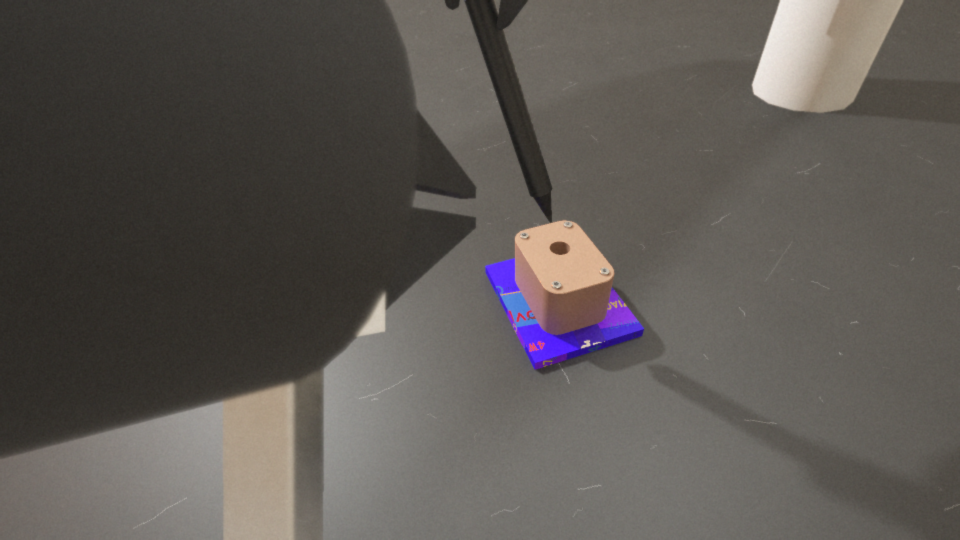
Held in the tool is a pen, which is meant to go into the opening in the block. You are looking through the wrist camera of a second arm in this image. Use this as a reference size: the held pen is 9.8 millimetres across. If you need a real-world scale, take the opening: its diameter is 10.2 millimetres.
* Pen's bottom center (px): (551, 222)
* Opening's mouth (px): (559, 248)
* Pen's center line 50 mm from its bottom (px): (515, 112)
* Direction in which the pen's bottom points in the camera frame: [0.35, 0.79, 0.50]
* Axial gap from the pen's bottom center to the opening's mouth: 26.6 mm
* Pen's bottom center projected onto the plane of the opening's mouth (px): (548, 267)
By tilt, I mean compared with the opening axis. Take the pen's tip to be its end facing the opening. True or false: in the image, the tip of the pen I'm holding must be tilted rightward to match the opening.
False
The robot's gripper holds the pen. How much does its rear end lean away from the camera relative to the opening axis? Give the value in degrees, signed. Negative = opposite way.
7
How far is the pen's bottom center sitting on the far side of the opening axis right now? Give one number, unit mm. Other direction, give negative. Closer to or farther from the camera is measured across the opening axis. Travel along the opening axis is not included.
-14.7
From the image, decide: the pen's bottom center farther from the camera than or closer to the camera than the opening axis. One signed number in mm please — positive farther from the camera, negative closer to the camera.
-14.7
